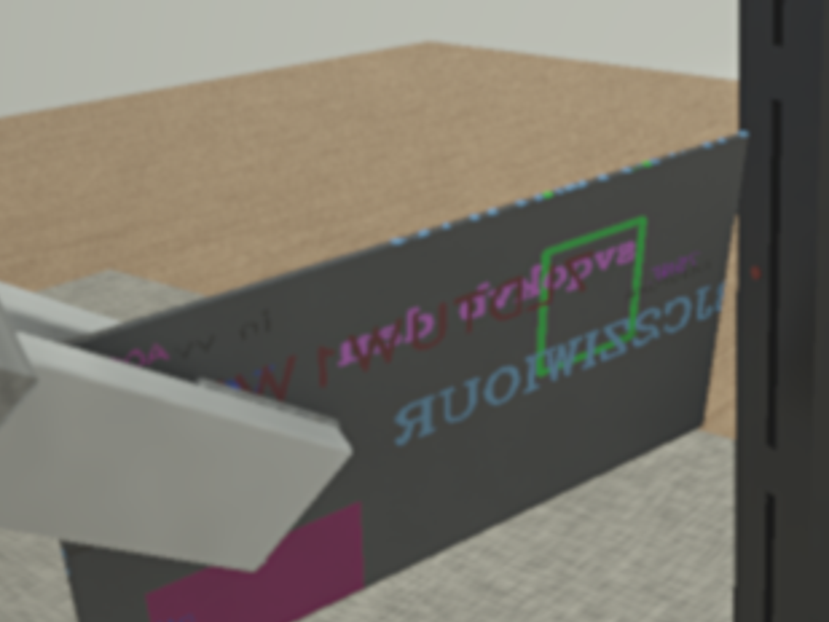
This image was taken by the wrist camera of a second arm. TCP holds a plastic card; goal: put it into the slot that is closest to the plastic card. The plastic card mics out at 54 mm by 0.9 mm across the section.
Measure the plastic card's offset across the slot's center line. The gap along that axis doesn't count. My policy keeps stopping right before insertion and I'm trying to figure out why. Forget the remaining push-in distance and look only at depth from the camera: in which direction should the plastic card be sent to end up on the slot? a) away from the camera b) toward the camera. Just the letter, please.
a

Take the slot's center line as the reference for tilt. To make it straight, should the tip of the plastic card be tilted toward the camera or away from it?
The tip should be tilted 2° away from the camera.

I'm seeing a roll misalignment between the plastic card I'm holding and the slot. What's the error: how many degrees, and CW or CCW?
19° CW

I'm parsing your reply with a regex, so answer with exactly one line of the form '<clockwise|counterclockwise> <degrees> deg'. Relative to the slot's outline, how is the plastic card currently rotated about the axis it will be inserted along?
clockwise 19 deg

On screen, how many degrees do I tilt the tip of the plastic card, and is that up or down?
6°, down

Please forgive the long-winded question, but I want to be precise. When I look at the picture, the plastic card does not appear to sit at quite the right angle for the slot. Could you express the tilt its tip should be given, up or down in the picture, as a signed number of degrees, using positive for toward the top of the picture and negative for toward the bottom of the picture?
-6°

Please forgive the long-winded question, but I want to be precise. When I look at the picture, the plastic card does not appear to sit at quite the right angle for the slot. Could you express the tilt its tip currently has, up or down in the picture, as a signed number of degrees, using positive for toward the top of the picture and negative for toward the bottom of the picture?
+6°
